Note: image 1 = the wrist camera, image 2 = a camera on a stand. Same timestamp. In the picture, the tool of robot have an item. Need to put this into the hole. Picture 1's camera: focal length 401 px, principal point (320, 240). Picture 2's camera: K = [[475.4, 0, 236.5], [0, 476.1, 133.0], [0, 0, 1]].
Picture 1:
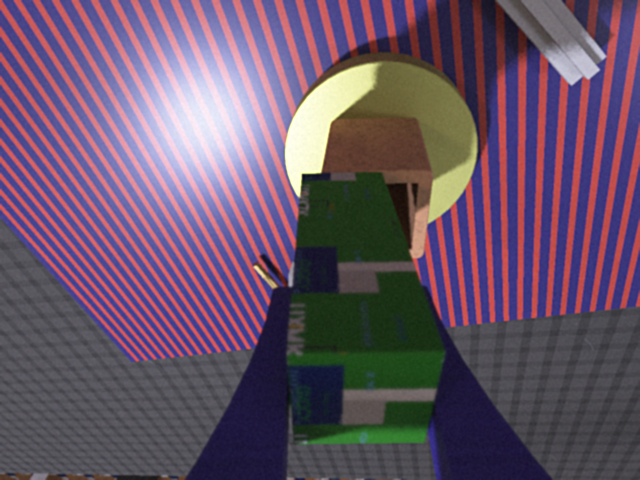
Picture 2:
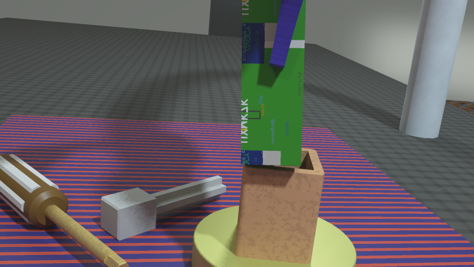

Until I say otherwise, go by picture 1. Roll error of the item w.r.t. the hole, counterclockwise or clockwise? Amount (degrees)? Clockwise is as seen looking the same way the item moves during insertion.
Clockwise, 3 deg
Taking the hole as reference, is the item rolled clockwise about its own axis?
Yes
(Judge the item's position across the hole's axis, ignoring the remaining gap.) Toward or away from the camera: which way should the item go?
Away from the camera
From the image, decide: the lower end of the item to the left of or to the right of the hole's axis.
Left
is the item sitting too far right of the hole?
no
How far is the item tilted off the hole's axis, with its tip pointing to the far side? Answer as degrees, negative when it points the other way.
5
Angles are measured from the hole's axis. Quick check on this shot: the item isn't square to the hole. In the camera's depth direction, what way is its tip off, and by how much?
Away from the camera, 5°
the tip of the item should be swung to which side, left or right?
right
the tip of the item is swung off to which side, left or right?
left
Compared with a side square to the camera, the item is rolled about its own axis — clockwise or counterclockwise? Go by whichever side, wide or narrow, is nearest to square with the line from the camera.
Clockwise
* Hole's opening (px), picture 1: (374, 218)
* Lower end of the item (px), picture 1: (340, 208)
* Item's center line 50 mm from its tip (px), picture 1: (351, 303)
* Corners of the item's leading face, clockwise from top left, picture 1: (301, 172), (381, 171), (376, 239), (303, 240)
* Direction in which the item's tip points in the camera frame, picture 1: [-0.01, -0.53, 0.85]
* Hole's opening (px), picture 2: (282, 157)
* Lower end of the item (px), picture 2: (271, 158)
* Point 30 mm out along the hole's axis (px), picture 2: (289, 98)
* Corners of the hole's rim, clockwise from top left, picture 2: (254, 145), (308, 151), (314, 170), (253, 164)
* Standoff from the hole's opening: 3 mm
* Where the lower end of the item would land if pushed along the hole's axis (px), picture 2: (270, 164)
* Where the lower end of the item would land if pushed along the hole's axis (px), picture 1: (341, 203)
